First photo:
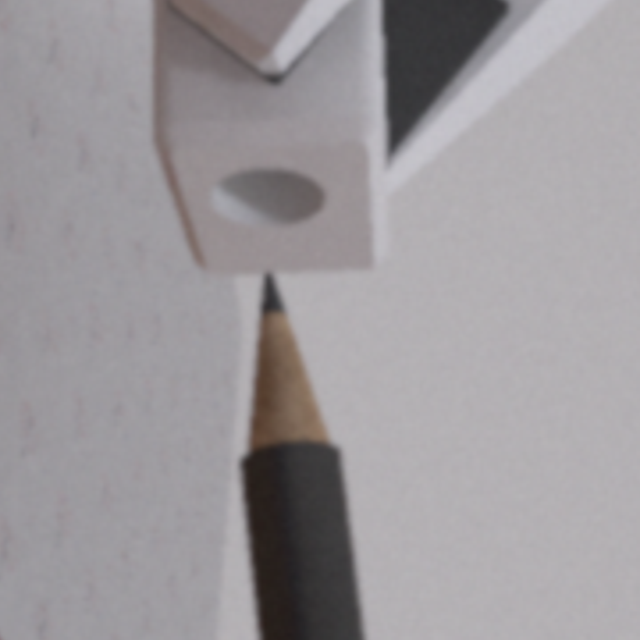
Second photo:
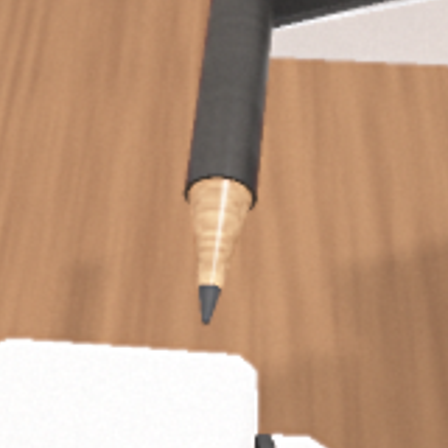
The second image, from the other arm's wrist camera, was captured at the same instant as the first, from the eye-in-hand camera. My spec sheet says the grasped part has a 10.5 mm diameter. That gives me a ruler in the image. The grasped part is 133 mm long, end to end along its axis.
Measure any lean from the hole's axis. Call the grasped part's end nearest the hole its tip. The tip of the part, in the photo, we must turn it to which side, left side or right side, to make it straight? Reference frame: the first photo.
right

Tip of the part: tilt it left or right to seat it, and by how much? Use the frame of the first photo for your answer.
Right by 5.2°

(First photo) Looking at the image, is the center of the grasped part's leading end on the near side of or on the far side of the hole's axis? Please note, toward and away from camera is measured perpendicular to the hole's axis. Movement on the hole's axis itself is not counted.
Near side

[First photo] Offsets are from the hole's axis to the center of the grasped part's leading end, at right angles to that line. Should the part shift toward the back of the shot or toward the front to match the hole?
Toward the back
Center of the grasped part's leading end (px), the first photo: x=268, y=274
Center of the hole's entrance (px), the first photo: x=268, y=198
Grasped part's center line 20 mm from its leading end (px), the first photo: x=290, y=455
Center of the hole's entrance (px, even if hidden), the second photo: x=160, y=395
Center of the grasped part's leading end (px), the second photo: x=205, y=322
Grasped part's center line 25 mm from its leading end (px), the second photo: x=223, y=170
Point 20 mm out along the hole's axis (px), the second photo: x=179, y=268
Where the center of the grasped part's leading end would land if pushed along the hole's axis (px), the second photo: x=196, y=397
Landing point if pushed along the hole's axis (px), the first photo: x=266, y=176
